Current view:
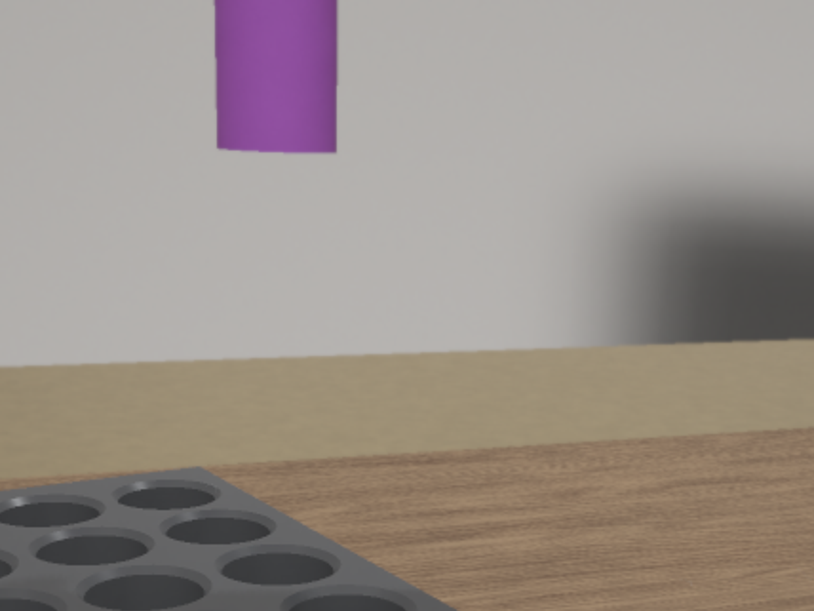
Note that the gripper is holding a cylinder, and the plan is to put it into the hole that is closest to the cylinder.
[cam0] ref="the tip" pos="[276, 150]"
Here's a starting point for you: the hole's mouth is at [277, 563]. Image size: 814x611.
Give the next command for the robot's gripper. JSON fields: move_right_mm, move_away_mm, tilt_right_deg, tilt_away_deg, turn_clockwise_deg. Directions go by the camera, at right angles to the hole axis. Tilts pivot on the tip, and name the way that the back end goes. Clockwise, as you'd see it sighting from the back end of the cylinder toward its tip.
{"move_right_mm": -0.3, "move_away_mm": 0.2, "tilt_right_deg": 0, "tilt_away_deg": 0, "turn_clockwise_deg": 0}

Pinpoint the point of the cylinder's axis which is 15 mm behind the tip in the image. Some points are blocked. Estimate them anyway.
[276, 67]

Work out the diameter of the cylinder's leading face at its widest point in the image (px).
119

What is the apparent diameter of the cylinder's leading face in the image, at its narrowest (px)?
4

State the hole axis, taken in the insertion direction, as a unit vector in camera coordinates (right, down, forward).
[-0.04, 0.94, 0.33]

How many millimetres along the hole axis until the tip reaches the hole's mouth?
84.8 mm

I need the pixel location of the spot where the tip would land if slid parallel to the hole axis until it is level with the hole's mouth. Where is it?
[279, 564]

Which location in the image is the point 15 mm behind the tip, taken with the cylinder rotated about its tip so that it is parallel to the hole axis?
[276, 67]

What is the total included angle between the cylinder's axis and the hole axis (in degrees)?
0
